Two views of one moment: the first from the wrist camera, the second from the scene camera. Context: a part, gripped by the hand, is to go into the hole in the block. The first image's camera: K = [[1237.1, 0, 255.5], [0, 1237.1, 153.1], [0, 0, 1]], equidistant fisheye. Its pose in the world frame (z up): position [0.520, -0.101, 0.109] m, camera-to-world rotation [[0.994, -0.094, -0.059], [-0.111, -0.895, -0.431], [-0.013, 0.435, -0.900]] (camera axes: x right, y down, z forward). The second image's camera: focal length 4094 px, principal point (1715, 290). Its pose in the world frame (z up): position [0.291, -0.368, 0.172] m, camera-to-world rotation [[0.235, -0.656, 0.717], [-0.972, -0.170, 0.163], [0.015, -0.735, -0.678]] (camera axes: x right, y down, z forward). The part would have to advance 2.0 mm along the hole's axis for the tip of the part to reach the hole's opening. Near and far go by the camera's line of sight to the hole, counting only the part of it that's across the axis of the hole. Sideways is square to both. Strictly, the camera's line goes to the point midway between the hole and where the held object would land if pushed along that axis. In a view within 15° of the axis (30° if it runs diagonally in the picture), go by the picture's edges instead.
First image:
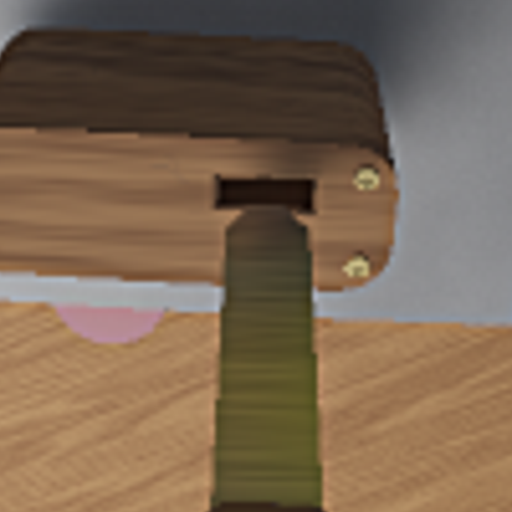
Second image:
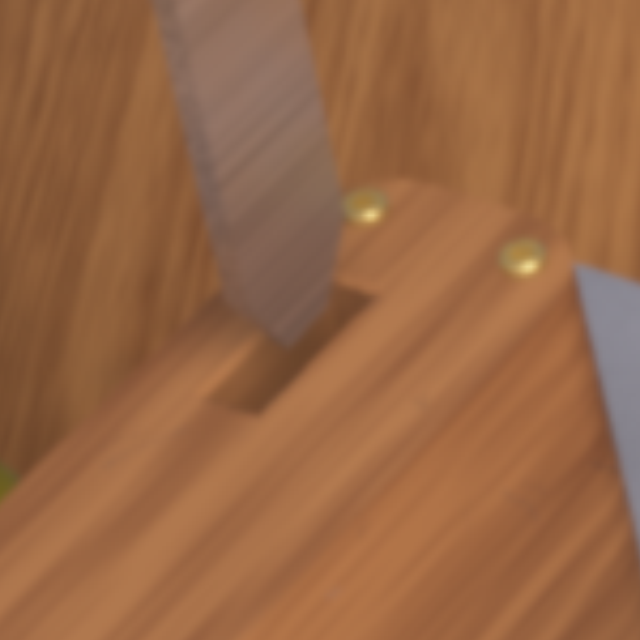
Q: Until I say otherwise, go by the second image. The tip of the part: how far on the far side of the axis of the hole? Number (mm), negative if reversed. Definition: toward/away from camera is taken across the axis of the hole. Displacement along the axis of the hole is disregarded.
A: -0.9

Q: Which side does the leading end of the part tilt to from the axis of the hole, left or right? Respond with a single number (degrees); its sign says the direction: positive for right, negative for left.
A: -3

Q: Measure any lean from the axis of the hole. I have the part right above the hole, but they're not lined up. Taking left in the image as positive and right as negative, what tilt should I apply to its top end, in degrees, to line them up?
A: 3°

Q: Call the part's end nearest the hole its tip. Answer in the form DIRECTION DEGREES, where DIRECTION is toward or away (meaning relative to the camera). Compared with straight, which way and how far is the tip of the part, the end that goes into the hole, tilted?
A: away 2

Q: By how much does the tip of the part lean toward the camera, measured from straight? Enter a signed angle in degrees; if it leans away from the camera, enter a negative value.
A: -2°
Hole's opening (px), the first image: (266, 194)
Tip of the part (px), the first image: (267, 208)
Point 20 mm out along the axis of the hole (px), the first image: (265, 256)
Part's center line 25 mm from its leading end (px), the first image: (267, 299)
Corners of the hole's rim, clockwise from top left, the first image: (217, 177), (317, 182), (314, 211), (216, 206)
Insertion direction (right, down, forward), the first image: [0.01, -0.43, 0.90]
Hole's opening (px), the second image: (290, 340)
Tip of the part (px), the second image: (301, 325)
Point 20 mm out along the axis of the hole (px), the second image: (236, 162)
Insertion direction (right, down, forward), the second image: [-0.02, 0.74, 0.68]
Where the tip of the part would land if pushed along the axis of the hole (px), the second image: (307, 342)
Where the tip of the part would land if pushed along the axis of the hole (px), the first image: (267, 202)

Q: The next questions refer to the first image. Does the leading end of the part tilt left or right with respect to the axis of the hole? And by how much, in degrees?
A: 0°
